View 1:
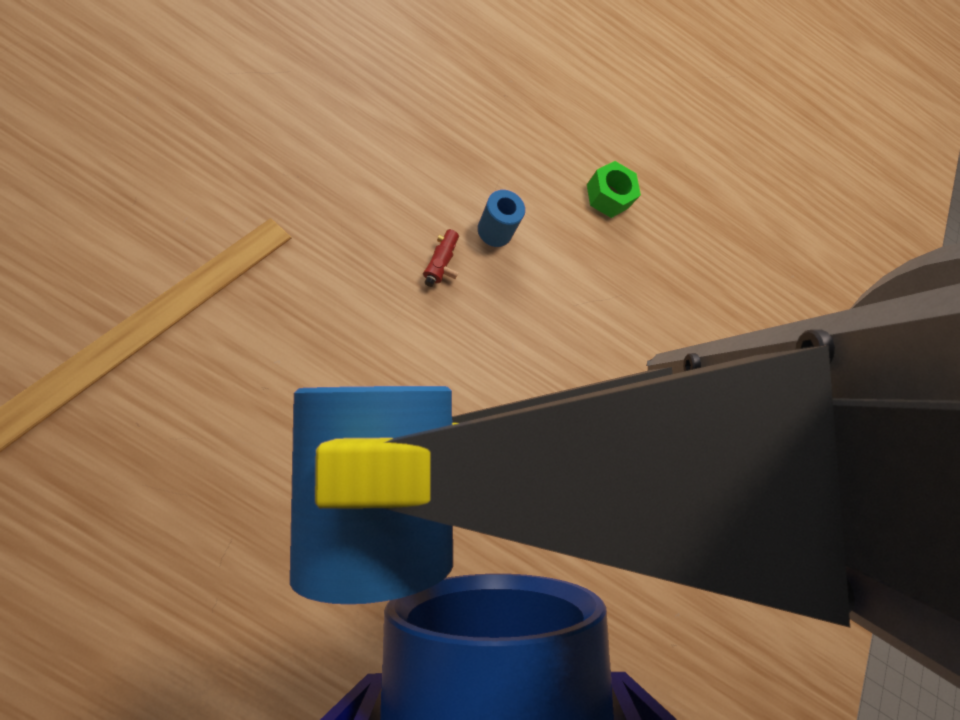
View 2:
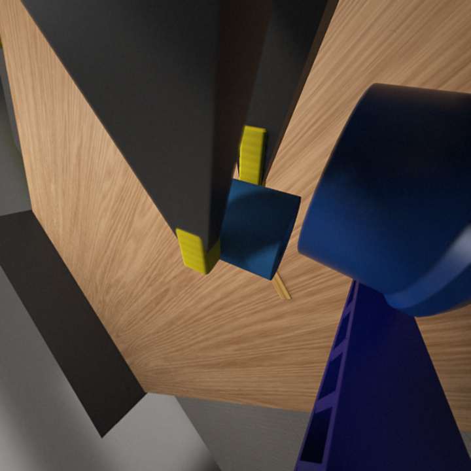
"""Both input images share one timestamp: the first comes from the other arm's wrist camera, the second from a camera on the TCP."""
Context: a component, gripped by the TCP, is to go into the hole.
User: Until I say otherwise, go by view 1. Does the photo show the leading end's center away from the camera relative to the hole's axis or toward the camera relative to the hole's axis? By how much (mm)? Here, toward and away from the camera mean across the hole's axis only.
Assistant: 1.2 mm toward
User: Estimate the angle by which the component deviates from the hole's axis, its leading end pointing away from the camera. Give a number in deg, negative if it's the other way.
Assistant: 8
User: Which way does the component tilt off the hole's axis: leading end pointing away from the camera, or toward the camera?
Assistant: Away
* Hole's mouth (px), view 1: x=494, y=599
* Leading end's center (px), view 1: x=375, y=567
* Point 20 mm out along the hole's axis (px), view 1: x=493, y=472
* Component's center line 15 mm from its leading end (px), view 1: x=375, y=470
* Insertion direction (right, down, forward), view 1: [0.01, 0.97, -0.23]
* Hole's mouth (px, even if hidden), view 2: x=333, y=180
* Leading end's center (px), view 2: x=286, y=239
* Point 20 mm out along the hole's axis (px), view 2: x=255, y=156
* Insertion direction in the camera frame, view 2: [0.82, 0.41, -0.40]
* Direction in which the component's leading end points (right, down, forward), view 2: [0.89, 0.33, -0.31]
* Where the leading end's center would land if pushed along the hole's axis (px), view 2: x=305, y=248
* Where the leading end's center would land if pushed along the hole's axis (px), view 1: x=373, y=607
